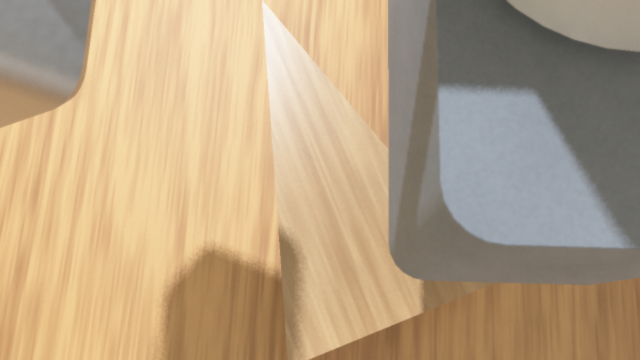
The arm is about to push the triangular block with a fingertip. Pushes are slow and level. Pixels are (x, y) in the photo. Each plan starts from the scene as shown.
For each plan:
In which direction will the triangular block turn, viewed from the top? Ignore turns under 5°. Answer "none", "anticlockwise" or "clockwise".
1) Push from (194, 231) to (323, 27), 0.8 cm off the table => clockwise
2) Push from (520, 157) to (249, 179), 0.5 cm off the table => anticlockwise
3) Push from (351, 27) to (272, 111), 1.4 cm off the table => anticlockwise
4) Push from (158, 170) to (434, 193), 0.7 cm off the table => clockwise
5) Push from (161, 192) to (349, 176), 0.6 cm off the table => clockwise
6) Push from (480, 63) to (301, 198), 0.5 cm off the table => anticlockwise
